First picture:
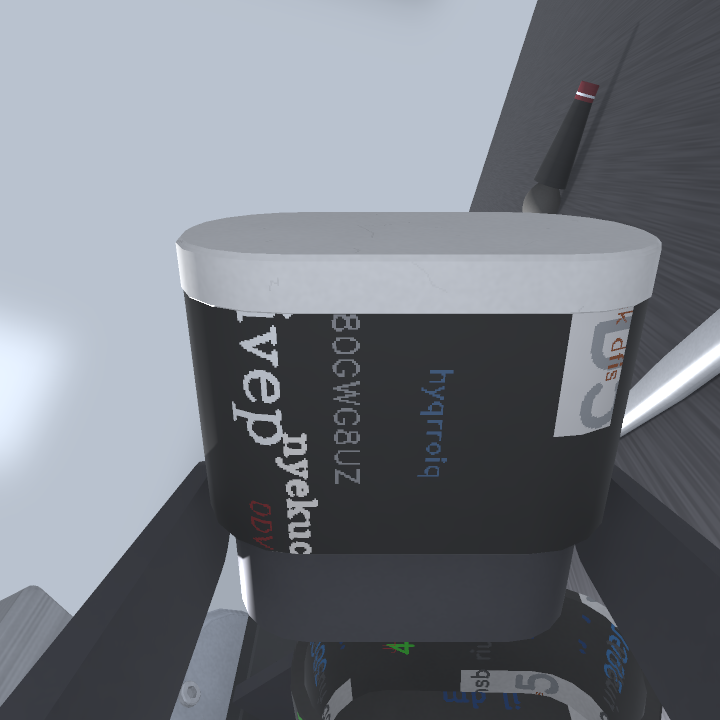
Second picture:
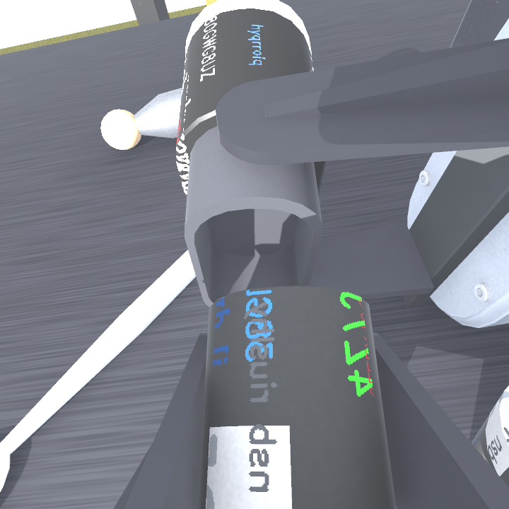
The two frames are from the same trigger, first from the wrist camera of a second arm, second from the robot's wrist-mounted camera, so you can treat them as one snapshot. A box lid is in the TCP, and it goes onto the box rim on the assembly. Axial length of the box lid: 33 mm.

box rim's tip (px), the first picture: (401, 575)
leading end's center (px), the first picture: (467, 658)
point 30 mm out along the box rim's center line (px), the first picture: (396, 698)
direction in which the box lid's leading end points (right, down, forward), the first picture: [-0.06, -0.91, -0.41]
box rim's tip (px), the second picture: (254, 272)
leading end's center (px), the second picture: (287, 331)
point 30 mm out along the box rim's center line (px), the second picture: (258, 419)
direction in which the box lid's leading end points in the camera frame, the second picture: [0.00, -0.89, 0.45]
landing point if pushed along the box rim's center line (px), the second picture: (284, 291)
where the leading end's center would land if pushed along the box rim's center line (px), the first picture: (472, 610)
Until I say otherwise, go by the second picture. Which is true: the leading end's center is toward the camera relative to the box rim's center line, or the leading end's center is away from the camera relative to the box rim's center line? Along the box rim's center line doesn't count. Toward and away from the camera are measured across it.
away
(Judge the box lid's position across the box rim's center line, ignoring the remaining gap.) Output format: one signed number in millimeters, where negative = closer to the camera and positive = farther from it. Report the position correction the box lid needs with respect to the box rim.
-11
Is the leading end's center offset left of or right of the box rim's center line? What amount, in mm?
right, 7 mm
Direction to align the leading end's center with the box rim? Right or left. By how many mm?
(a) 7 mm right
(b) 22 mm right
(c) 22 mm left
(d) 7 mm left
d
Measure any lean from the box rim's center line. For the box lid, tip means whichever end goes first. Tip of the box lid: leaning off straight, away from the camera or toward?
Toward
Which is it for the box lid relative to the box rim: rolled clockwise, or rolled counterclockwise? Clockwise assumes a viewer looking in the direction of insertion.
counterclockwise
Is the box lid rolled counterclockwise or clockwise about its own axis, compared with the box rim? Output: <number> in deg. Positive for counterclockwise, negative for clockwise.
4
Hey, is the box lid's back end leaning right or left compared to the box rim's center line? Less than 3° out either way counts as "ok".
ok
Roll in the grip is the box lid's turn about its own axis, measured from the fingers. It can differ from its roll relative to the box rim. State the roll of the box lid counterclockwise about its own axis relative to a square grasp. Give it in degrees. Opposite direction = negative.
4
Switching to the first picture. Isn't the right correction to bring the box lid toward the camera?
No
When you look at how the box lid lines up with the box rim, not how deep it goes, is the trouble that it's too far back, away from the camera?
No
